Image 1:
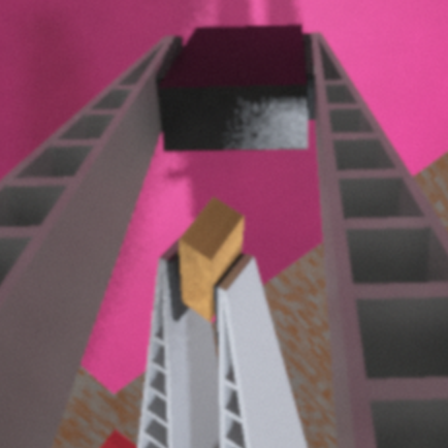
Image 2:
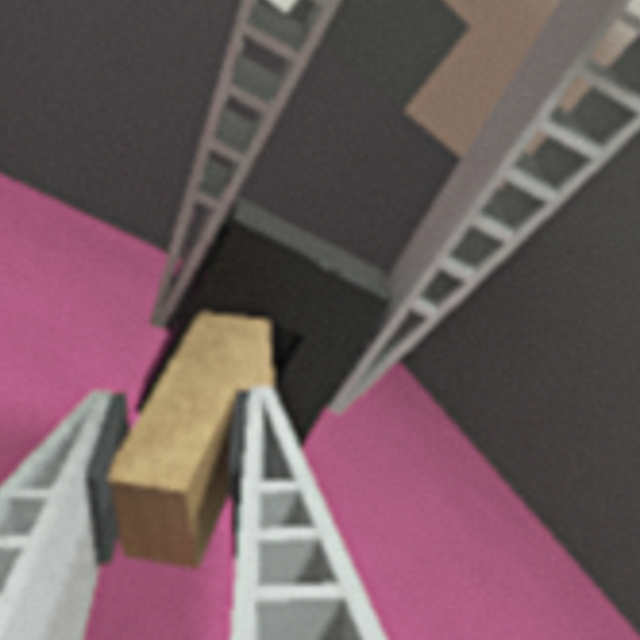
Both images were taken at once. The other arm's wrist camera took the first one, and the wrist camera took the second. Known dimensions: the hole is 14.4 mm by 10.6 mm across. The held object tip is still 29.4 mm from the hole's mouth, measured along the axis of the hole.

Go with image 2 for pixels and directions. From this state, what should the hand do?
Swing the held object's rear end 15.1° right and 15.7° to the near side, pivoting on its tip. Roll it 29.4° clockwise, as seen from its rear end. Shift the held object 4.1 mm right and 12.6 mm to the far side. Then guide it straight in.
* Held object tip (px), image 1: x=212, y=226
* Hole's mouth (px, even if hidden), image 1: x=244, y=107
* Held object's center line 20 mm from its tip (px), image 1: x=211, y=264
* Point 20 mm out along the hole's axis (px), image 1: x=248, y=172
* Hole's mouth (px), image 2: x=261, y=355
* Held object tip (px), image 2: x=237, y=355
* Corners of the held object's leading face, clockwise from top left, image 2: x=200, y=313, x=266, y=321, x=273, y=395, x=210, y=387
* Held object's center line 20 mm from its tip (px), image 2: x=193, y=443
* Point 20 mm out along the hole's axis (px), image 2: x=260, y=403
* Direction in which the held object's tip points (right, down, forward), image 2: [0.25, -0.58, 0.77]
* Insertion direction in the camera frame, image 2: [-0.03, -0.38, 0.93]
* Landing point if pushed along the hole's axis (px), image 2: x=242, y=291
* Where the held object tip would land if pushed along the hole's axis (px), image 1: x=204, y=126
